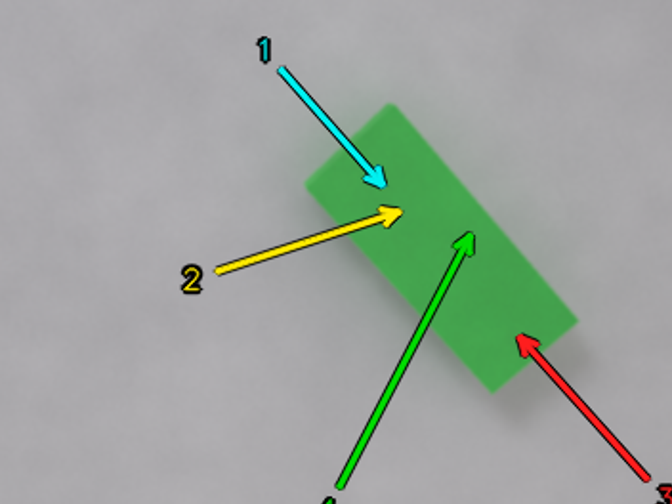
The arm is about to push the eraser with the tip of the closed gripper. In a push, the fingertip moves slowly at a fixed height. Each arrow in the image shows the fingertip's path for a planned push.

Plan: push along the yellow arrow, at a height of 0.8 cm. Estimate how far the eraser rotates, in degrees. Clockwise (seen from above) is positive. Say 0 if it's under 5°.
35
